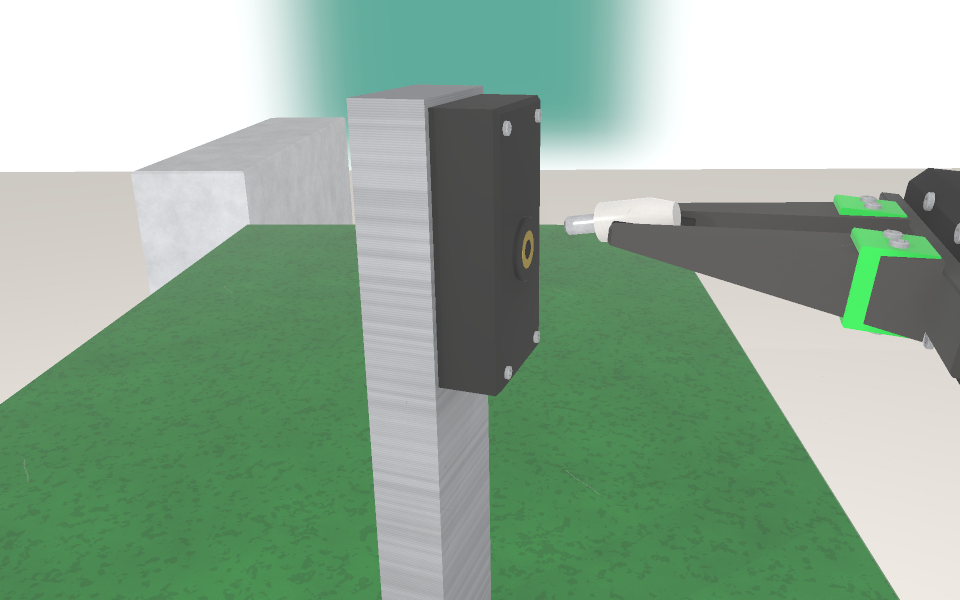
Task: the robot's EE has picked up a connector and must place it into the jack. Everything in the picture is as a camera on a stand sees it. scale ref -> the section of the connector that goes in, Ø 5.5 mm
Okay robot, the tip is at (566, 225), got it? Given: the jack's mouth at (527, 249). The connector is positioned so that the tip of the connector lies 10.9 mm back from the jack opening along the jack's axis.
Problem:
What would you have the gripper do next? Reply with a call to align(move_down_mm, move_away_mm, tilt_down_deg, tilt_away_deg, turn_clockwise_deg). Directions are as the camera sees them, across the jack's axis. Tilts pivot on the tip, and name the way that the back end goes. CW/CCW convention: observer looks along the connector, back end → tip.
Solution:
align(7.9, -1.2, 9, 11, 0)
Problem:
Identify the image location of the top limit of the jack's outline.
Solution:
(528, 239)
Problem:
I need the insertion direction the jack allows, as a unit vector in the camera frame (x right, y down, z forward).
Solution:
[-0.94, -0.10, 0.33]
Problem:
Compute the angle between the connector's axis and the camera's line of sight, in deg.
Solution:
65 degrees
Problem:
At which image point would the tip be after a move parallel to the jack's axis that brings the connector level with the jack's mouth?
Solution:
(531, 223)
